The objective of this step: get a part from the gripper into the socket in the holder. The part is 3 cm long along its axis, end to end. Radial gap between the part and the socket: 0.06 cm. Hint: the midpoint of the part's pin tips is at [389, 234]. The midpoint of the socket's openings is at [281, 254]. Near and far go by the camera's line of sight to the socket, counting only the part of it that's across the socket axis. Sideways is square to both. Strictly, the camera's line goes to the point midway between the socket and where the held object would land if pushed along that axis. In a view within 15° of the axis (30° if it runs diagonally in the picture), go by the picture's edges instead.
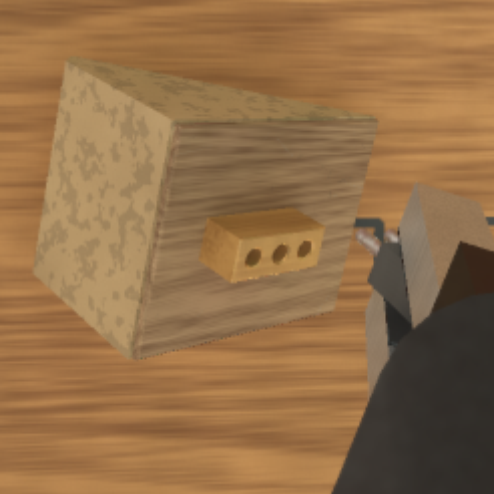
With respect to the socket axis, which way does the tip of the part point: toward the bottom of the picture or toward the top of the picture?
Up
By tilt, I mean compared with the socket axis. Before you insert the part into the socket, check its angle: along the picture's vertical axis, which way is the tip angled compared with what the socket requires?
Up
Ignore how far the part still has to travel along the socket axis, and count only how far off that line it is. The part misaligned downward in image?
No
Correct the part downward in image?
Yes
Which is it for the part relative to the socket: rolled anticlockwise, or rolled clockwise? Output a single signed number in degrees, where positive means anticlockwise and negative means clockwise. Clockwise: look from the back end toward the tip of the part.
-3.1
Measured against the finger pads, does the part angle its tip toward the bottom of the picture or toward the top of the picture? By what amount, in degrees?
Can't tell exactly from this view: somewhere between 16.0° up and 27.0° down. I'd look again from closer, or from another side.
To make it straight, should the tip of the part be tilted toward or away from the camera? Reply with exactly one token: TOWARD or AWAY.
TOWARD
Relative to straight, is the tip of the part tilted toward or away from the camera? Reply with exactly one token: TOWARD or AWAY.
AWAY
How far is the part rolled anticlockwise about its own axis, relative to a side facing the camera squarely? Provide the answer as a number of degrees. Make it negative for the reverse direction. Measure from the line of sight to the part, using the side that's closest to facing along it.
28.6
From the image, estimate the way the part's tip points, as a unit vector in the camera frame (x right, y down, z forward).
[-0.57, -0.41, 0.71]
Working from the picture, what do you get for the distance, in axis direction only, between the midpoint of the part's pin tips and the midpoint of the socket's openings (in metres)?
0.0254 m
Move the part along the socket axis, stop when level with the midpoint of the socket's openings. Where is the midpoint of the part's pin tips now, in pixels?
[311, 191]
